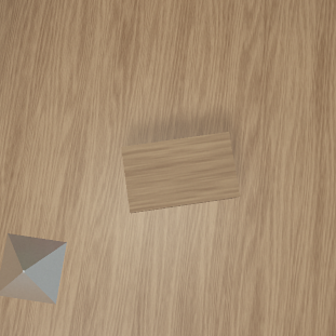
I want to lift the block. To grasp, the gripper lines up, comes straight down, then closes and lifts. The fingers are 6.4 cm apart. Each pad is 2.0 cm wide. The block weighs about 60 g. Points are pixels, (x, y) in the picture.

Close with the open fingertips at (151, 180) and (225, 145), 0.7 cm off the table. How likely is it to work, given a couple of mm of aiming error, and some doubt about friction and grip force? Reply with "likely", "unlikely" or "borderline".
unlikely
